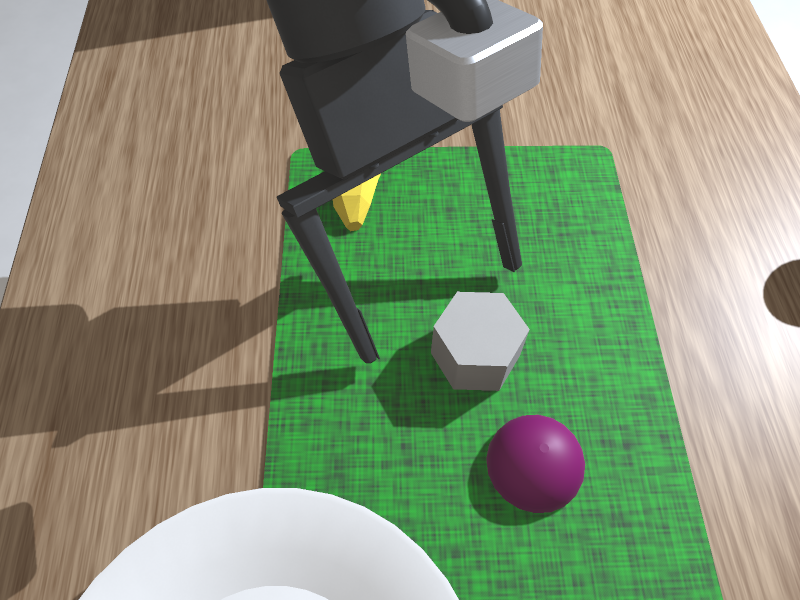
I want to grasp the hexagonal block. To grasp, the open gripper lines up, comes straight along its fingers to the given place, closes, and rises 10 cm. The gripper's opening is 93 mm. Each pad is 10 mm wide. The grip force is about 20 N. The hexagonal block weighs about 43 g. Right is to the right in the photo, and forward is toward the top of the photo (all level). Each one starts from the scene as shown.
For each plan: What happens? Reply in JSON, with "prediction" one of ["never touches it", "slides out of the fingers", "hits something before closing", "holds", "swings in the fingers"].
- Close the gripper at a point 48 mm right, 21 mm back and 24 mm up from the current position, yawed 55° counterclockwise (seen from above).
{"prediction": "never touches it"}
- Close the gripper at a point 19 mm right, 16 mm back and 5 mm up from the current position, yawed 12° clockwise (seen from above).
{"prediction": "holds"}
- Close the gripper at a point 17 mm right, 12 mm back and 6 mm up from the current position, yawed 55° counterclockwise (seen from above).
{"prediction": "holds"}
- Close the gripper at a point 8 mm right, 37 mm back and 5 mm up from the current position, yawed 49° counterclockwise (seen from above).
{"prediction": "holds"}
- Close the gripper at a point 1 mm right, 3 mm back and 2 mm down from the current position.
{"prediction": "slides out of the fingers"}
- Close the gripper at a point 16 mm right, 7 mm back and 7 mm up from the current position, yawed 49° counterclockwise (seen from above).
{"prediction": "holds"}
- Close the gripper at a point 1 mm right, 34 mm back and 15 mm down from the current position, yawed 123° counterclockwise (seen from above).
{"prediction": "hits something before closing"}
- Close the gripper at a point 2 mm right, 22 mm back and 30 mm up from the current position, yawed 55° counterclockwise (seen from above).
{"prediction": "never touches it"}
